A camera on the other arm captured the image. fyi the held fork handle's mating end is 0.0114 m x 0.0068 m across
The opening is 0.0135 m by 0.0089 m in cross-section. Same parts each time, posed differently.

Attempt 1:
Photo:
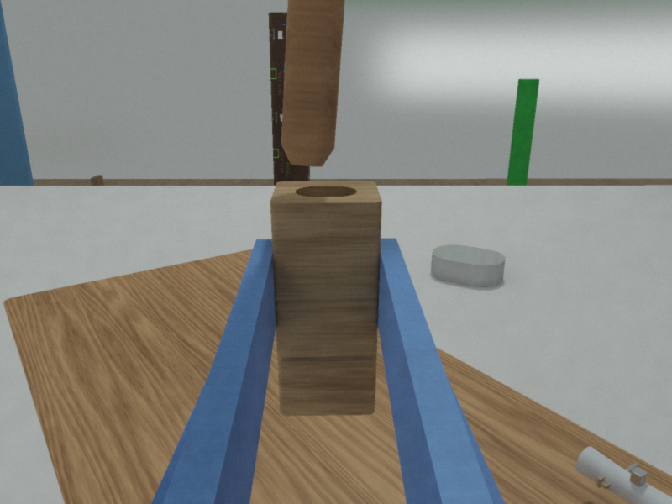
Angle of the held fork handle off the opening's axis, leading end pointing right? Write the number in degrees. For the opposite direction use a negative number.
-4
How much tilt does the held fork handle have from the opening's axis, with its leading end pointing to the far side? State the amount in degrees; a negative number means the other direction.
-7
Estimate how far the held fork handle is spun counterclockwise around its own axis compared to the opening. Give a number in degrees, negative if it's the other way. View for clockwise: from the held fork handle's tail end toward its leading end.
-12
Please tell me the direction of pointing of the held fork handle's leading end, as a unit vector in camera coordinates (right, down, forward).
[-0.07, 0.97, 0.25]

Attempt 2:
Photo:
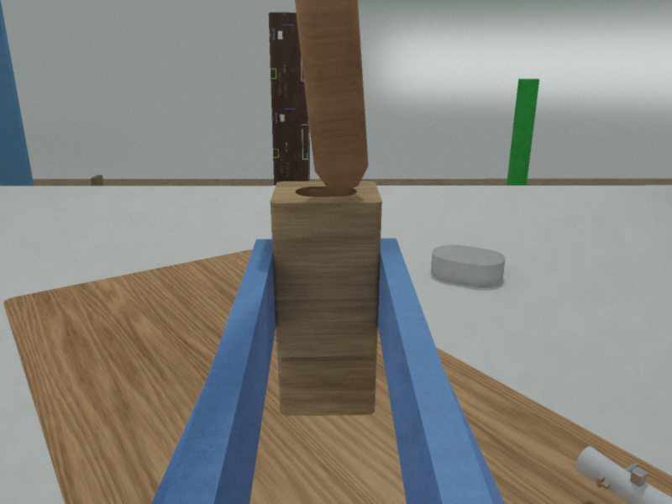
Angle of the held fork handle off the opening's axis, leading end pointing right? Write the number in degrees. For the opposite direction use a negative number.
5
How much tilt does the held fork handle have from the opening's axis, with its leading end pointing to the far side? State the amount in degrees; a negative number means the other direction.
7
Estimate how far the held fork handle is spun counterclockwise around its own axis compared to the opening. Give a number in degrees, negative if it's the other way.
-1
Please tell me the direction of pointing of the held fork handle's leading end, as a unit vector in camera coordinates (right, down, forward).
[0.09, 0.88, 0.47]

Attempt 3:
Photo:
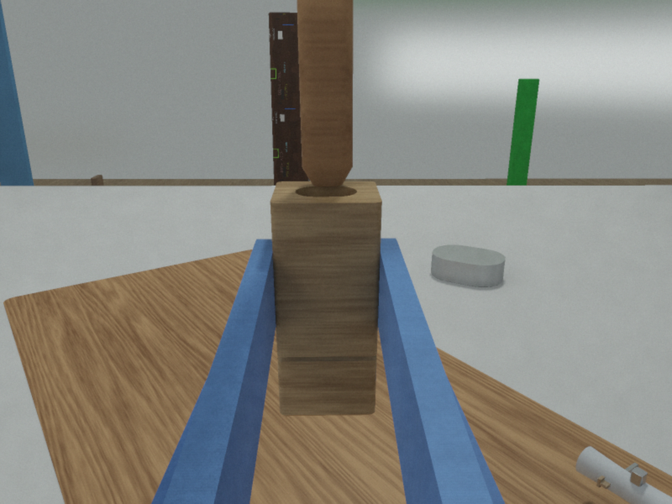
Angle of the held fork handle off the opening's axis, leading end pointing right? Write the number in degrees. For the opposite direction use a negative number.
1
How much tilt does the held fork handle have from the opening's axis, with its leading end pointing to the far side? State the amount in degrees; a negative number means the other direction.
0
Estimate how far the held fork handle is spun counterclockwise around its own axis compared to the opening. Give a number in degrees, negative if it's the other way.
-4
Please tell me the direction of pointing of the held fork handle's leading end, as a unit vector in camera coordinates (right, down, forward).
[0.01, 0.93, 0.36]
